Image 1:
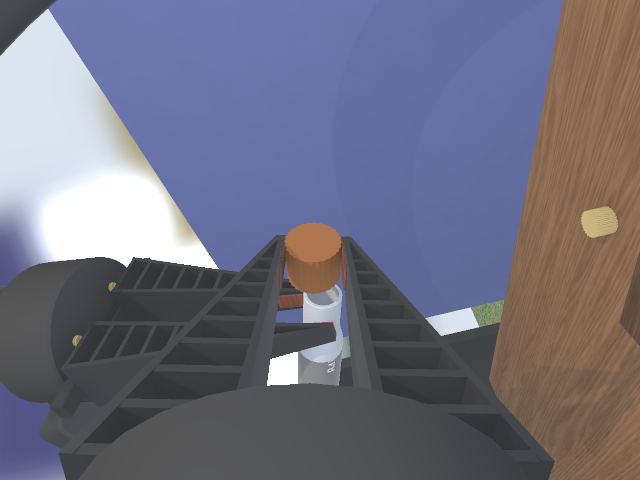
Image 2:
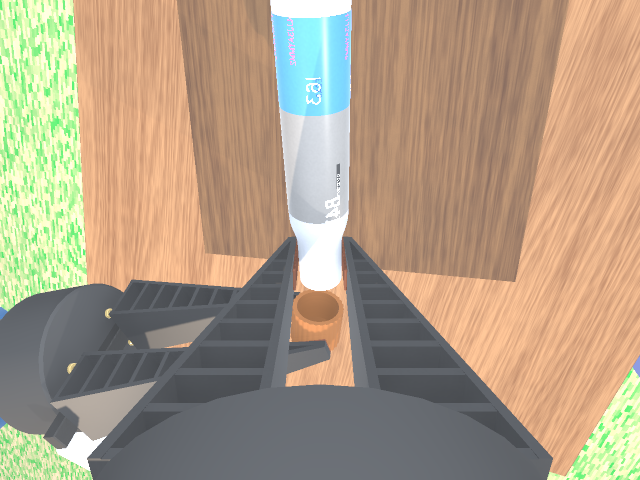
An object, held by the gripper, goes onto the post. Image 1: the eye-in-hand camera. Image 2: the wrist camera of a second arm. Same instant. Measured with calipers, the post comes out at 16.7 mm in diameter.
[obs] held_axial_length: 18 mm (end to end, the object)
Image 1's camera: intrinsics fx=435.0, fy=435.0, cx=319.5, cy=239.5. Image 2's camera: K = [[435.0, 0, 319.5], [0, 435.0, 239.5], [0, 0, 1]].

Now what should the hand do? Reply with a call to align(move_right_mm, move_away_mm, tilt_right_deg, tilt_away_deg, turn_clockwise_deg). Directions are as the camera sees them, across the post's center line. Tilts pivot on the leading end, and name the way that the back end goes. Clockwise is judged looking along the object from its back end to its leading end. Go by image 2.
align(1.6, 3.9, 6, 2, 0)
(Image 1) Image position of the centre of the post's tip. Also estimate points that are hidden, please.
(322, 293)
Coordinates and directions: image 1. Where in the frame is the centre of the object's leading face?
(313, 273)
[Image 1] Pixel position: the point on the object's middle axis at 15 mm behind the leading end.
(313, 247)
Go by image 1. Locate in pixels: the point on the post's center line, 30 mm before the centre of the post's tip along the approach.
(325, 238)
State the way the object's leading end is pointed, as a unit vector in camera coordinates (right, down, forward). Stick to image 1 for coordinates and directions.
[0.01, 0.71, 0.70]
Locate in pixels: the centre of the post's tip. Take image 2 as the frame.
(320, 276)
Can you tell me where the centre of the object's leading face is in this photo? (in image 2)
(318, 306)
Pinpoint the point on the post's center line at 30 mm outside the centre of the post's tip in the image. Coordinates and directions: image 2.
(322, 326)
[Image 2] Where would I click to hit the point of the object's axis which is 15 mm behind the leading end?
(315, 331)
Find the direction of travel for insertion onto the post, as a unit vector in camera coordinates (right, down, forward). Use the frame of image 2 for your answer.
[-0.03, -0.79, -0.61]
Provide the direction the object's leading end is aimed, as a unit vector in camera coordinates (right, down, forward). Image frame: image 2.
[0.07, -0.81, -0.59]
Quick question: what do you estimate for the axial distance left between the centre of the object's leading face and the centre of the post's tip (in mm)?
12.8 mm
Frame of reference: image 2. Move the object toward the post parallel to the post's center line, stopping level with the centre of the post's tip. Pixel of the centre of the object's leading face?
(317, 283)
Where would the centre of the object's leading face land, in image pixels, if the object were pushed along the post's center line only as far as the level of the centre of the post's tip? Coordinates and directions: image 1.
(313, 295)
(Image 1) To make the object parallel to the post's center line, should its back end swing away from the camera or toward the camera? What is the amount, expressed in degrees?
away, 6°
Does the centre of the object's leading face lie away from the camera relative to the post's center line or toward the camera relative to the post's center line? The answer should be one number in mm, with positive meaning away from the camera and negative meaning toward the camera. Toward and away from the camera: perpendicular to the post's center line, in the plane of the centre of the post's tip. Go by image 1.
-1.2
